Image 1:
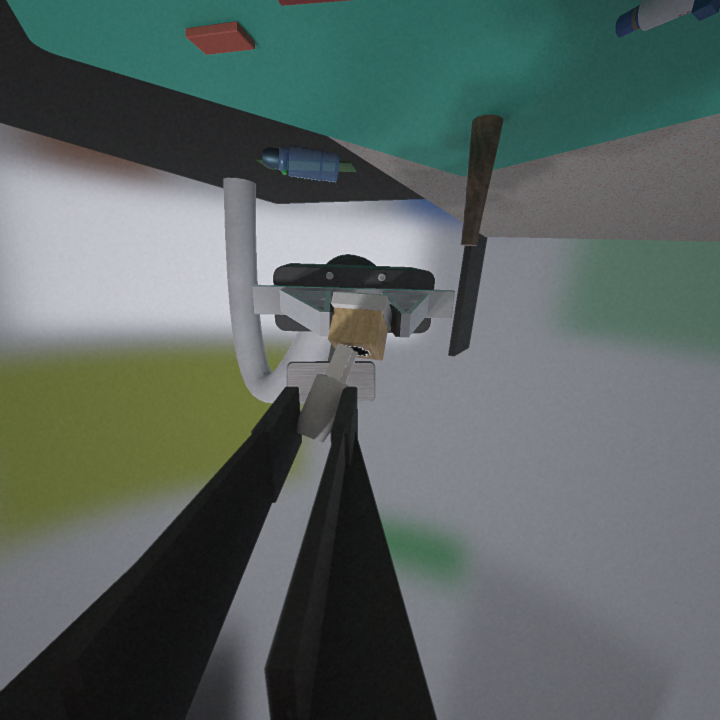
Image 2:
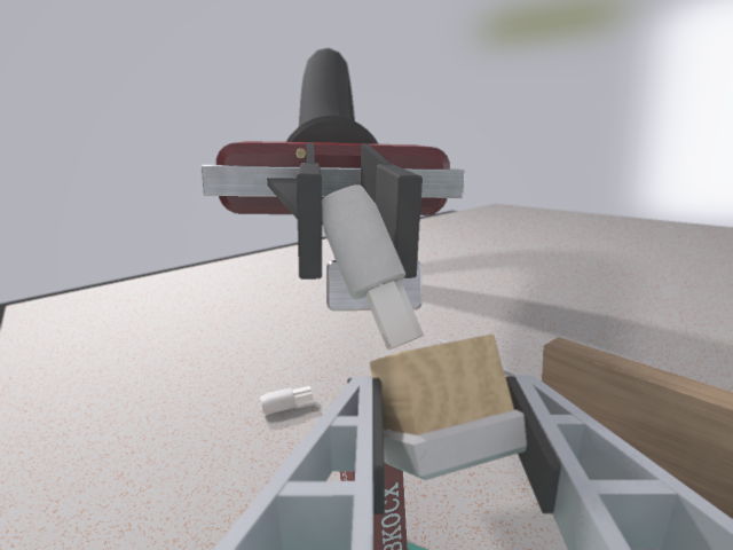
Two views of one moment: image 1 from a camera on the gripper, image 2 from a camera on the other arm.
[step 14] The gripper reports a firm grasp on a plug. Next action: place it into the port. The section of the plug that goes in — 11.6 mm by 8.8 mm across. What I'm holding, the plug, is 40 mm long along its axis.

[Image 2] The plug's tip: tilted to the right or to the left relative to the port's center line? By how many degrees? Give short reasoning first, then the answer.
Tip at (402, 344)
30 mm back along its center line: (356, 234)
If it were straight, that would be at (377, 230)
The difference has a component of 20.7 px to the left
At about 3.88 px/mm, that's 20.7 / 3.88 = 5.3 mm
Its tail end leans asin(5.3 / 30) = 10° that way, so its tip points to the right
Answer: 10 degrees right
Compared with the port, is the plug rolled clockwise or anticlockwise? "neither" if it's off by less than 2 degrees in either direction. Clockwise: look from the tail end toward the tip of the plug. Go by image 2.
Clockwise
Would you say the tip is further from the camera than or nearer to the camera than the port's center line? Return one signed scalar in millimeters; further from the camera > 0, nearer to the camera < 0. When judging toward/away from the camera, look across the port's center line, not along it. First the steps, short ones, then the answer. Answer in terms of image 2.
Image 2: tip at (402, 344), port at (427, 348)
Image 1: tip at (346, 349), port at (356, 351)
Let g be the gap along the axis, d the offset away from image 2's camera, and s the offset to the right in image 2
s ≈ -5.6 mm
In image 2 it looks 2.1 mm out along the axis: 1.0 g - 0.03 d = 2.1
In image 1 it looks 0.0 mm out along the axis: 0.96 g - 0.28 d + 0.03 s = 0.0
Solving: g = 2.3 mm, d = 7.4 mm
Answer: 7.4
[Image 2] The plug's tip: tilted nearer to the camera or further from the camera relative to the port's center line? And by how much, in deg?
4 degrees further
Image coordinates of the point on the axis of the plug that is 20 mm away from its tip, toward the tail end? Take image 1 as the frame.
(328, 391)
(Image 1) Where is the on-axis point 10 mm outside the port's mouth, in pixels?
(352, 371)
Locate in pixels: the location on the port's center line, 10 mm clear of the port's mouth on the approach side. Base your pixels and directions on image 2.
(417, 305)
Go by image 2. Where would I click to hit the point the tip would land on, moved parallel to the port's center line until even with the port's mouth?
(404, 354)
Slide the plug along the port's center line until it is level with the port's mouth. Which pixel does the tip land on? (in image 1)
(347, 344)
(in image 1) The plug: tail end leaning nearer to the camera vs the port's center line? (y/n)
No
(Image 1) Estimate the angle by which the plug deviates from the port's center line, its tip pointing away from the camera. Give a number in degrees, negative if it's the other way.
-3
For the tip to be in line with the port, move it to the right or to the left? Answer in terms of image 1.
Right
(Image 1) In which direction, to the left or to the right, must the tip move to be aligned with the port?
Right
